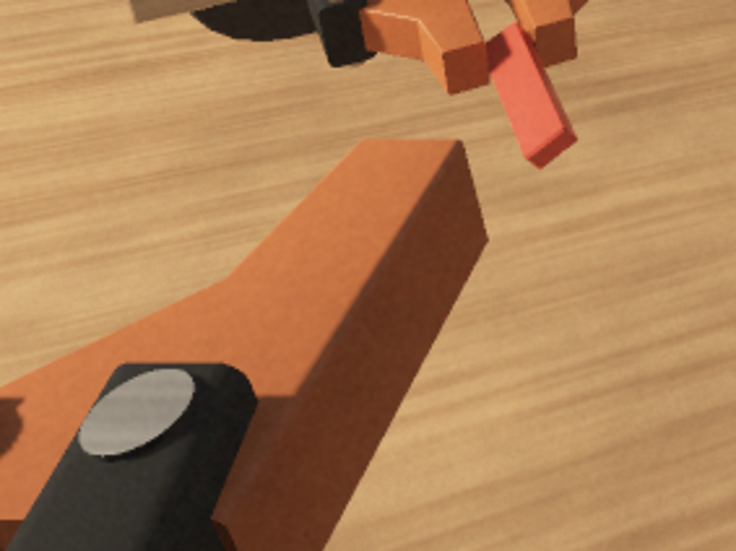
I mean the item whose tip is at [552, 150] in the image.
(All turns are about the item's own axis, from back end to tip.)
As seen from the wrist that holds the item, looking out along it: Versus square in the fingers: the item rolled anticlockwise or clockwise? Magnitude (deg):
29° clockwise

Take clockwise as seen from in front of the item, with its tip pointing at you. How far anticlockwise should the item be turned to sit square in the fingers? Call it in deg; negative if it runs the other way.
-29
